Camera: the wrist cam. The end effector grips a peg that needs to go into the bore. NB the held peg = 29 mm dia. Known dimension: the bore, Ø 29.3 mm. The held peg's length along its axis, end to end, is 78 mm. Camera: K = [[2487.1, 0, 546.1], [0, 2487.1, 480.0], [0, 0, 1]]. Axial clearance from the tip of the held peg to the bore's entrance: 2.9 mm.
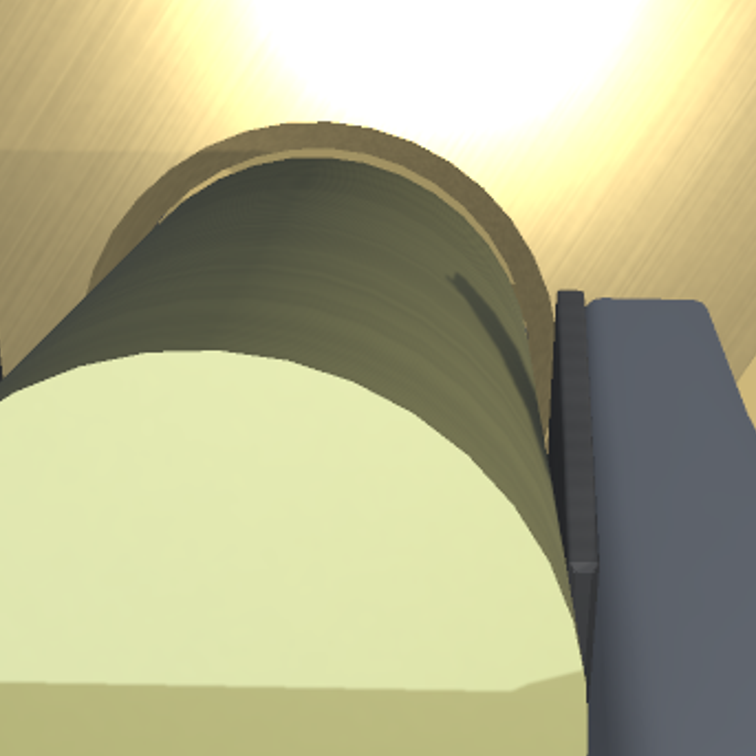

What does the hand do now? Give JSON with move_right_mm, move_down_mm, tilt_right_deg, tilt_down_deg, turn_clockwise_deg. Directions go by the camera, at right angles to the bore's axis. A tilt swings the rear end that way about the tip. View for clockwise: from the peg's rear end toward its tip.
{"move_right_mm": 0.0, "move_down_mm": 0.0, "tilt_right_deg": 0, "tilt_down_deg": 0, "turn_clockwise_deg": 0}
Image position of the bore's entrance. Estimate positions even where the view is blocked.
(318,362)
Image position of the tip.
(317,370)
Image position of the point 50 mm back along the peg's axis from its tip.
(261,549)
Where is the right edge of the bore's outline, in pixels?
(529,361)
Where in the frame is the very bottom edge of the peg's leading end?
(321,575)
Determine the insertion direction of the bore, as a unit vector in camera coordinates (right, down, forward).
[-0.04, -0.22, 0.98]
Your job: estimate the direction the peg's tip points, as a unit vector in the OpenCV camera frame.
[-0.04, -0.22, 0.98]
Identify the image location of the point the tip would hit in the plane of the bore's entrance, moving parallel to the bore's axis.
(319,362)
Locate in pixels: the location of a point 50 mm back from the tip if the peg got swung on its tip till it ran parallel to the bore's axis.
(266,547)
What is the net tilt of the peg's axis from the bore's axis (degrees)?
0°
